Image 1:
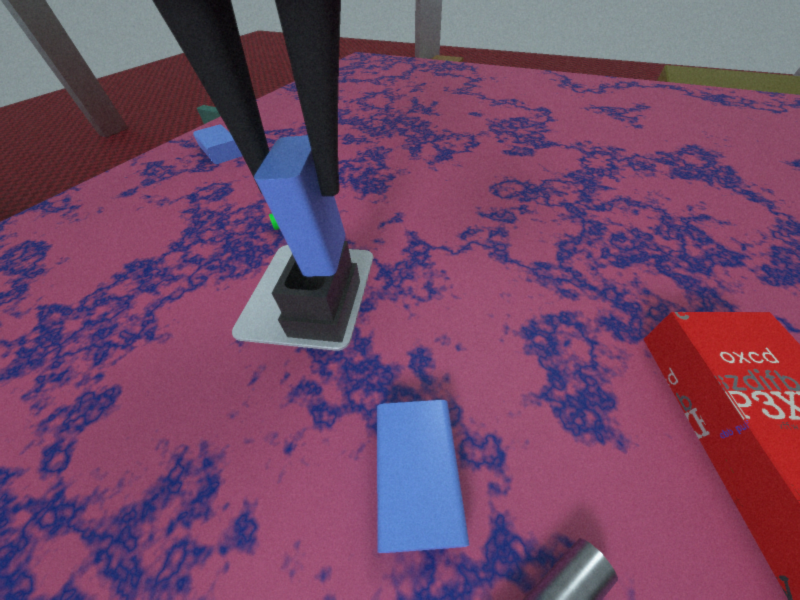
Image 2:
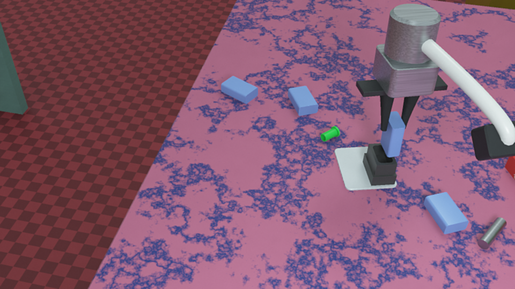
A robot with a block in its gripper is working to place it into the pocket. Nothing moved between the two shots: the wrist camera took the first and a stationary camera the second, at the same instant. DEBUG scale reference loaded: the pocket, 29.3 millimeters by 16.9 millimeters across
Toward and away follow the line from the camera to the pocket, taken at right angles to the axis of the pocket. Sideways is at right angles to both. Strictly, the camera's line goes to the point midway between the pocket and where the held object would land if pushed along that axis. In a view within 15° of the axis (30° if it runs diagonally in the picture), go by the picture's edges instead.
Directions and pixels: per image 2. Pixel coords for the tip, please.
(389, 148)

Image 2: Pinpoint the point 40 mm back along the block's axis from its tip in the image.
(394, 121)

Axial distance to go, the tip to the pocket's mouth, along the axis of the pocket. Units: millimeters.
7.0 mm

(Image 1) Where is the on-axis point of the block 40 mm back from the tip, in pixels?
(290, 163)

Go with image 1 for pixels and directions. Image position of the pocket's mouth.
(312, 265)

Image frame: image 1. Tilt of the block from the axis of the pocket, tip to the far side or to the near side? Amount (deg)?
Far side, 1°

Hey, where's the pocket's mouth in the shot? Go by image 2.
(382, 153)

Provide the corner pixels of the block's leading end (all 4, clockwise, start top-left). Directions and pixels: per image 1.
(315, 232), (346, 231), (335, 275), (300, 276)

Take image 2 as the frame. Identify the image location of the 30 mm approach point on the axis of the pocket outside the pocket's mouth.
(387, 133)

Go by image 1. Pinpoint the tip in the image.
(324, 252)

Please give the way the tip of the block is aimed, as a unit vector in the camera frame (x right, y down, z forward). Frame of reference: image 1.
[0.09, 0.62, 0.78]

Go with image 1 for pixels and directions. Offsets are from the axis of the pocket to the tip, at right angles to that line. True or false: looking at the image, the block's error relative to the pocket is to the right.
True

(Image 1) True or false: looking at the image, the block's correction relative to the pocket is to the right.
False

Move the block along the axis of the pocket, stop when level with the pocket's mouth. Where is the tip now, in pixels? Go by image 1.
(328, 264)

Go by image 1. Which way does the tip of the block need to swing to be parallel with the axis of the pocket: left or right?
Left

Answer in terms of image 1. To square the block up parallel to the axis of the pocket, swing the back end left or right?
Right

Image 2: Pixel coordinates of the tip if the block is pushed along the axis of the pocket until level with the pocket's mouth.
(388, 152)

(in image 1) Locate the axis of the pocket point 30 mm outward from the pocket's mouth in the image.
(292, 206)
